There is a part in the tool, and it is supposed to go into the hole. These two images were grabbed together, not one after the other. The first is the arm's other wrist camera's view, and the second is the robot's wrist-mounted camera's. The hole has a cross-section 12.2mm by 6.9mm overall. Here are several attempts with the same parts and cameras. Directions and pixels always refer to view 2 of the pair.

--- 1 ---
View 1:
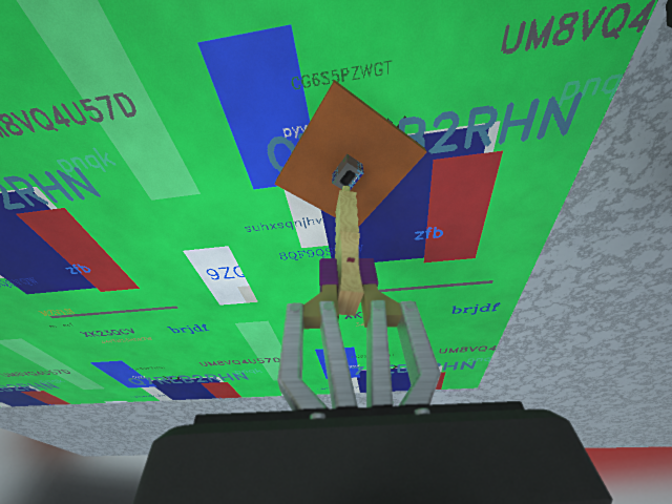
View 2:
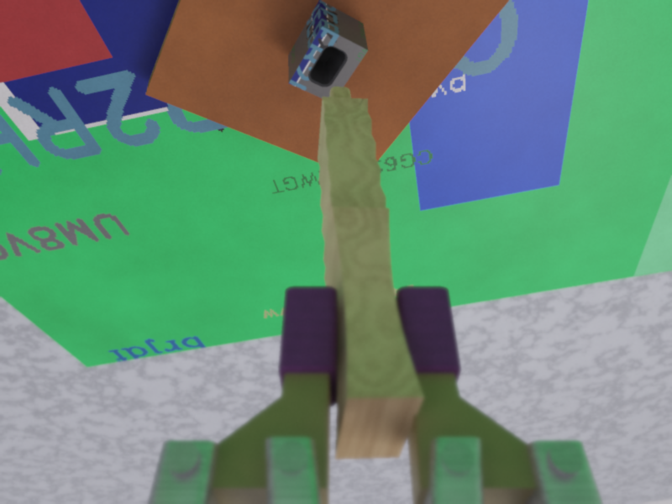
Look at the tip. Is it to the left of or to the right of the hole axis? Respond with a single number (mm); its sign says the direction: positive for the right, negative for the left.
2.0
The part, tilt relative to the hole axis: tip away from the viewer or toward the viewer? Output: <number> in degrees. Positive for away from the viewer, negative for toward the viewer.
4
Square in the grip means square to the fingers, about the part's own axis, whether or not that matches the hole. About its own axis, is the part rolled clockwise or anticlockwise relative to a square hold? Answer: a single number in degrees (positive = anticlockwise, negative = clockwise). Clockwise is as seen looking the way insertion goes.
-5
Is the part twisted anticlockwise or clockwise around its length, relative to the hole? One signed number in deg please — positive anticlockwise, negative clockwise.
25
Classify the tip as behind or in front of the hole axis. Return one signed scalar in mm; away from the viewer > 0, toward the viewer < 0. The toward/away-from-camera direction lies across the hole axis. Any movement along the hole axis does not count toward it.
-0.5
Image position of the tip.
(338, 103)
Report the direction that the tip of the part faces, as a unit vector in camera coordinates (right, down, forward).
[-0.07, -0.73, 0.68]

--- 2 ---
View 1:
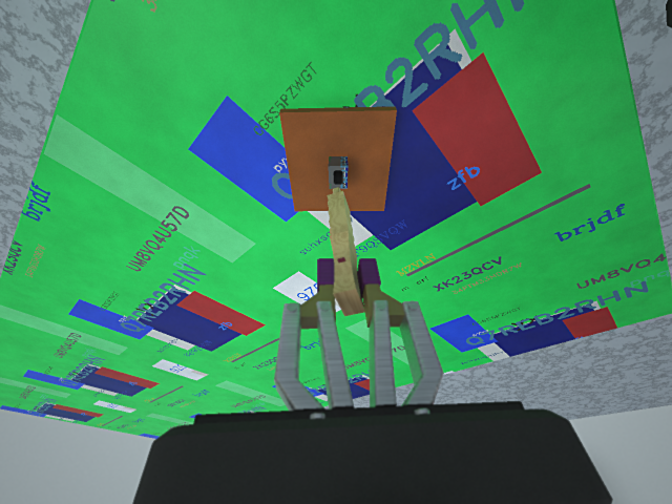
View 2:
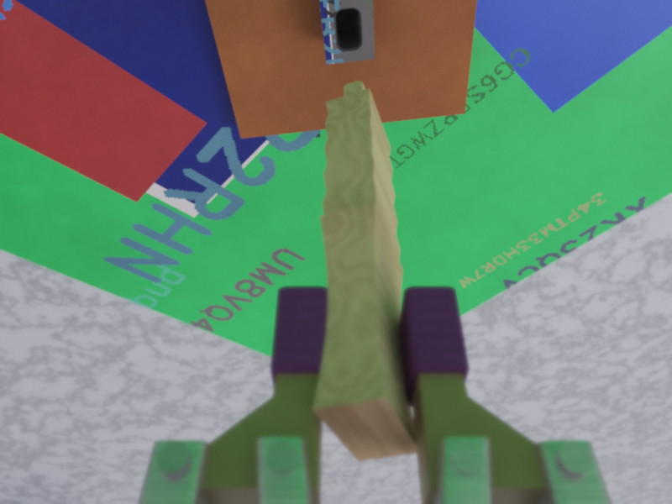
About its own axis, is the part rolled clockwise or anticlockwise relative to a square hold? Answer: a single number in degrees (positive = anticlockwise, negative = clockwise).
20
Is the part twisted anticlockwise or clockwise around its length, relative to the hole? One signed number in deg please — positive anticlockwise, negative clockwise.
15
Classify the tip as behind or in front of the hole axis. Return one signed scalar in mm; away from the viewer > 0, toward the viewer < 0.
4.7
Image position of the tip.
(358, 98)
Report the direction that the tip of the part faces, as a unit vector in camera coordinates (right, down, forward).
[0.00, -0.75, 0.66]
